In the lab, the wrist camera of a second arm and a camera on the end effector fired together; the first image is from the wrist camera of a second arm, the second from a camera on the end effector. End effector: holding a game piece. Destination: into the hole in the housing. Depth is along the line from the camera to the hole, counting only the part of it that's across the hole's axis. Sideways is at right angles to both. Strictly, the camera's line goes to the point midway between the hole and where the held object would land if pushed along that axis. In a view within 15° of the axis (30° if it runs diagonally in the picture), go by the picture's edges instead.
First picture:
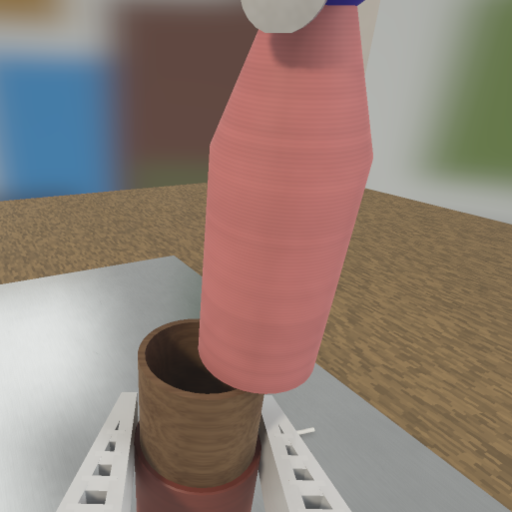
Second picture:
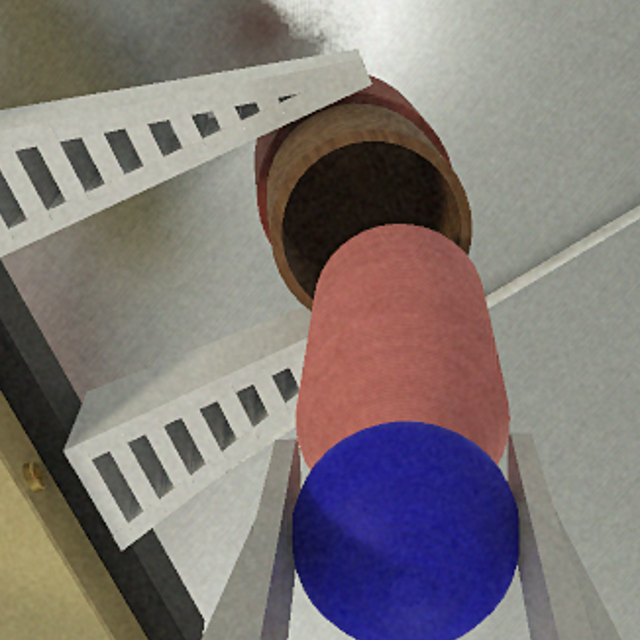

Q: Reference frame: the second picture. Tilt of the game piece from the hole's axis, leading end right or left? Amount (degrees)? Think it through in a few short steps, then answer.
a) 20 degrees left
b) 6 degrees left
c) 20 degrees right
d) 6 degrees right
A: Leading end at [399, 307]
50 mm back along its center line: [403, 445]
If it were straight, that would be at [449, 431]
The difference has a component of 48.5 px left
At about 8.96 px/mm, that's 48.5 / 8.96 = 5.4 mm
Its tail end leans asin(5.4 / 50) = 6° that way, so its leading end points right
=> d
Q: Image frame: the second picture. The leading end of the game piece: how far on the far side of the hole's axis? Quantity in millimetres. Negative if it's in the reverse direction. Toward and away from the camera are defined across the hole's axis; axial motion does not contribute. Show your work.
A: The second picture: leading end at [399, 307], hole at [372, 232]
The first picture: leading end at [255, 351], hole at [202, 353]
Let g be the gap along the axis, d the offset away from the second picture's camera, and s the offset to the right in the second picture
s ≈ -0.4 mm
In the second picture it looks 11.4 mm out along the axis: 0.24 g + 0.97 d = 11.4
In the first picture it looks 1.4 mm out along the axis: 0.8 g + 0.05 d + 0.6 s = 1.4
Solving: g = 1.3 mm, d = 11.4 mm
=> 11.4
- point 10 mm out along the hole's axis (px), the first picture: [205, 315]
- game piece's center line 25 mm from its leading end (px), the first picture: [271, 251]
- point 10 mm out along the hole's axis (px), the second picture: [379, 249]
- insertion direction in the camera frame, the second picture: [-0.11, -0.40, 0.91]
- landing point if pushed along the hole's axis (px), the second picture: [398, 305]
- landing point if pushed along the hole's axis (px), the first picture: [254, 356]
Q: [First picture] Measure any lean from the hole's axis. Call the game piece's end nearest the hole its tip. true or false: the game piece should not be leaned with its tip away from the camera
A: true
